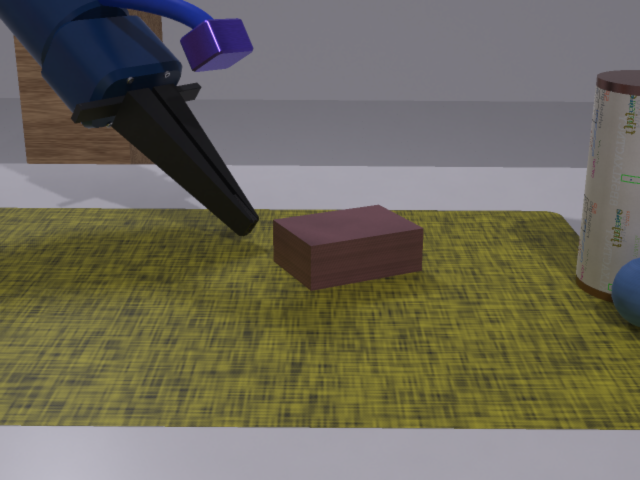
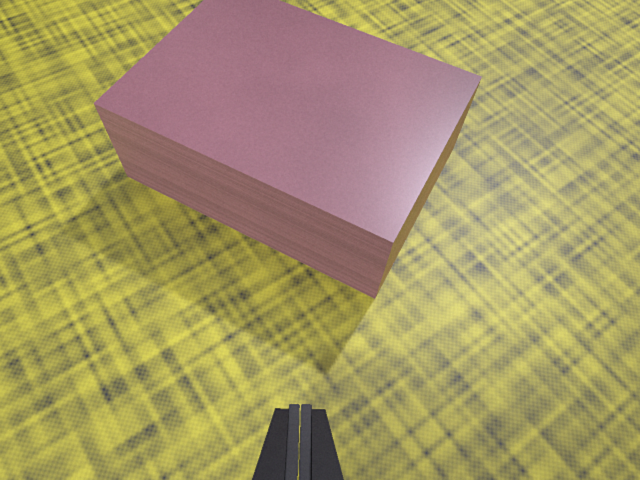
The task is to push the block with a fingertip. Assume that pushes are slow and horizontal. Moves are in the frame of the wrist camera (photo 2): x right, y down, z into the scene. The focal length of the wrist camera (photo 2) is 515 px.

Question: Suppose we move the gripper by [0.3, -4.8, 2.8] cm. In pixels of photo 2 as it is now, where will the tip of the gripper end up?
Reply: [317, 201]

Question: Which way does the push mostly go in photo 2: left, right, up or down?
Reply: up

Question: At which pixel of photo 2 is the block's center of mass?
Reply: [295, 129]

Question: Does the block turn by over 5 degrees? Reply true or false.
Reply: true

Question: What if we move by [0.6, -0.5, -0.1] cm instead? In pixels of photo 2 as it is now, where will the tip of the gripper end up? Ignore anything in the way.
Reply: [328, 411]

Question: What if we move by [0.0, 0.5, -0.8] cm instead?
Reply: [297, 477]
